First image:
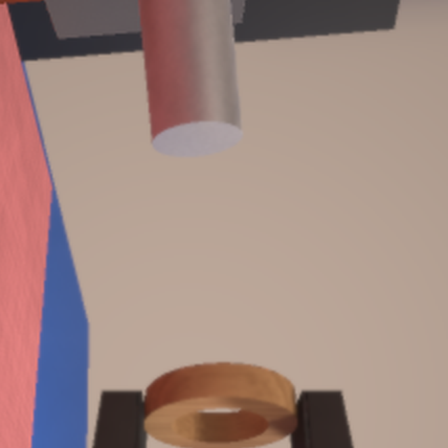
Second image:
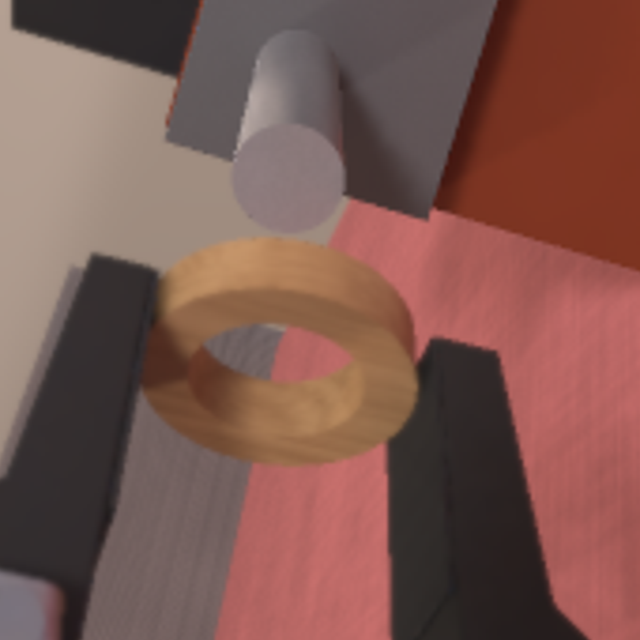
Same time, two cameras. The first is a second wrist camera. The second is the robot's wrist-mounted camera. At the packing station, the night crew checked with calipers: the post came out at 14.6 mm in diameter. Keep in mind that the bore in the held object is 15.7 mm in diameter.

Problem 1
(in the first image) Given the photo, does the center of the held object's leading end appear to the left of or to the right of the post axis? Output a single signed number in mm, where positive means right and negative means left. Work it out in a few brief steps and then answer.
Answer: Leading end at (219, 395), post at (197, 140)
Gap along the axis ≈ 41.2 mm
Pushed straight on, it lands at (196, 142)
Its miss has a component of 1.4 px left
Scale that way ≈ 6.19 px/mm
Offset = 1.4 / 6.19 = 0.2 mm
Answer: -0.2

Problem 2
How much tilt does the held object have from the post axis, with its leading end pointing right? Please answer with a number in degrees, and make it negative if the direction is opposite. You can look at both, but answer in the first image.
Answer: +4

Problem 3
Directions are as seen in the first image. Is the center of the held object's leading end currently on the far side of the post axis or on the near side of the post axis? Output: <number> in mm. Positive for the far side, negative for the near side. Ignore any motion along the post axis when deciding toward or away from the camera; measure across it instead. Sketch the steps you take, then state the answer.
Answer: The first image: leading end at (219, 395), post at (197, 140)
The second image: leading end at (279, 328), post at (287, 178)
Let g be the gap along the axis, d the offset away from the first image's camera, and s the offset to the right in the first image
s ≈ -0.2 mm
In the first image it looks 38.9 mm out along the axis: 0.94 g + 0.35 d = 38.9
In the second image it looks 13.4 mm out along the axis: 0.34 g - 0.93 d - 0.13 s = 13.4
Solving: g = 41.1 mm, d = 0.7 mm
Answer: +0.7

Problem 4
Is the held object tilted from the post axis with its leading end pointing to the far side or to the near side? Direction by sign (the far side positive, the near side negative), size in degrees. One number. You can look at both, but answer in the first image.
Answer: +25

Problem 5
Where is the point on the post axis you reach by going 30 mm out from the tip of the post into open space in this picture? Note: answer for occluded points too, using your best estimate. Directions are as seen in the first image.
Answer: (214, 326)

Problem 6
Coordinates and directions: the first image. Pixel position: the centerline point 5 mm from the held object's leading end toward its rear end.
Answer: (220, 423)

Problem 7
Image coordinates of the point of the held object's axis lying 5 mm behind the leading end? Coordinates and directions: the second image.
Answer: (275, 376)

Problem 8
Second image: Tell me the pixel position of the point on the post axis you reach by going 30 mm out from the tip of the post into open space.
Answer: (279, 281)

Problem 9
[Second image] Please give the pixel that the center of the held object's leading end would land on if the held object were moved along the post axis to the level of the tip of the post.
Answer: (291, 173)
